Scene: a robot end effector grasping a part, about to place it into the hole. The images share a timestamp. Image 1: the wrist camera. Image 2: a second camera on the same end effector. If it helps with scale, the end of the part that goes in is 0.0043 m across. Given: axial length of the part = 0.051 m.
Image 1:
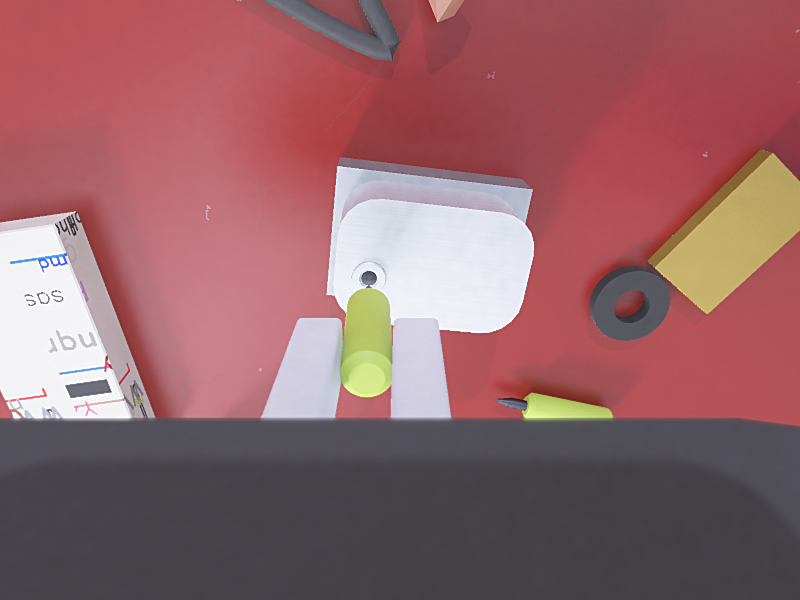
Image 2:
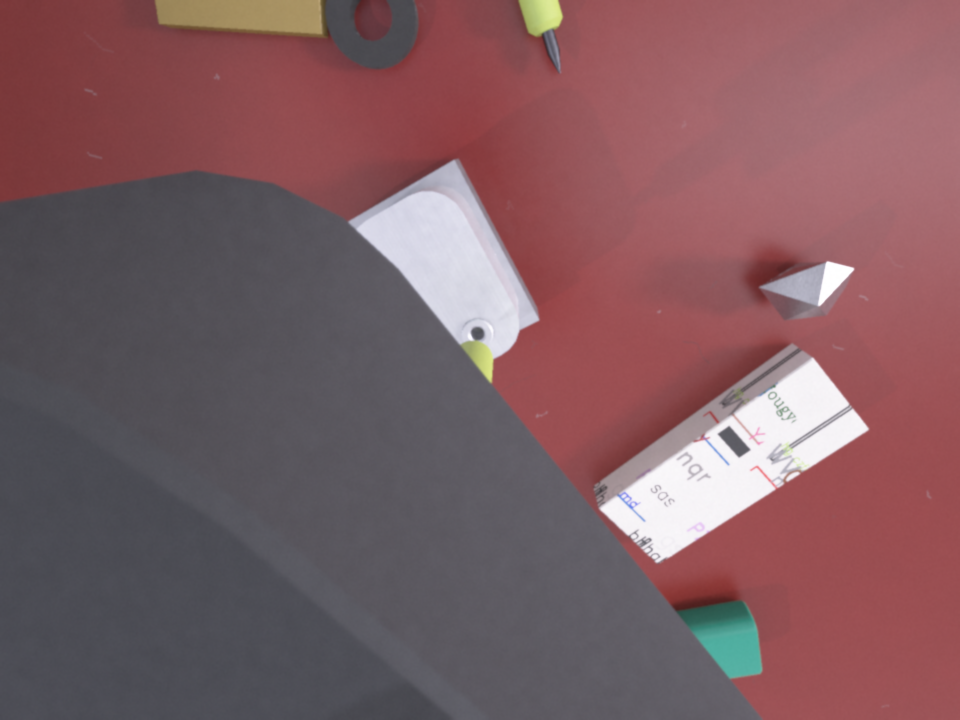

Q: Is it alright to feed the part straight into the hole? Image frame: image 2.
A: Yes. It's lined up and straight, so push it straight in.
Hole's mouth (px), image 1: [369, 279]
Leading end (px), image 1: [369, 286]
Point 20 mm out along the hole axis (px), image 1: [368, 306]
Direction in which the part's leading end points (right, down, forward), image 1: [-0.04, -0.40, 0.91]
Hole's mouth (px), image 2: [477, 334]
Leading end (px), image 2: [476, 340]
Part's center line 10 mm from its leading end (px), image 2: [474, 352]
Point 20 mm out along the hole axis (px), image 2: [473, 357]
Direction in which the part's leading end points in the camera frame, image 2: [0.03, -0.37, 0.93]
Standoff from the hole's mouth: 5.7 mm
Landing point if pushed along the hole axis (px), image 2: [477, 334]
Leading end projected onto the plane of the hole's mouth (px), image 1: [369, 278]
